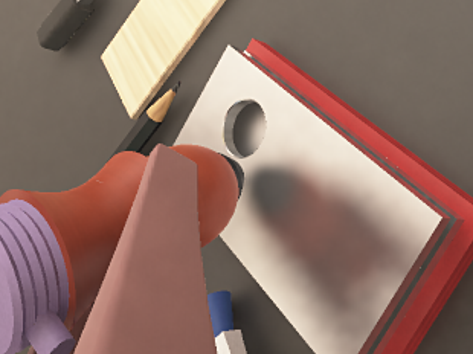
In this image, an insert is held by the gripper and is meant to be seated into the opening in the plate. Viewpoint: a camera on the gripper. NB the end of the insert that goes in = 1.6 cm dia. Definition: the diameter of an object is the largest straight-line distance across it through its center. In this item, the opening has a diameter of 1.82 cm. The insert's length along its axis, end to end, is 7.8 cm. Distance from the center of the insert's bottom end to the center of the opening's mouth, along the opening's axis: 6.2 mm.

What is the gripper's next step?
Tilt the insert's tail end 22 degrees up in the image and 3 degrees away from the camera, pivoting on its tip. Move the insert 0.0144 m up in the image and 0.0046 m away from the camera. Then guide it straight in.
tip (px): [232, 174]
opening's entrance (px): [243, 127]
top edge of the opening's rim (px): [248, 99]
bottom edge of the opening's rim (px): [238, 156]
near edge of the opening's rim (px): [264, 130]
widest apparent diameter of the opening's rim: 58 px
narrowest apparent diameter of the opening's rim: 42 px
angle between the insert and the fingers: 43 degrees
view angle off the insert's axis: 46 degrees
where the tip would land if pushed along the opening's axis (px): [246, 176]
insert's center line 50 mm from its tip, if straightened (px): [92, 156]
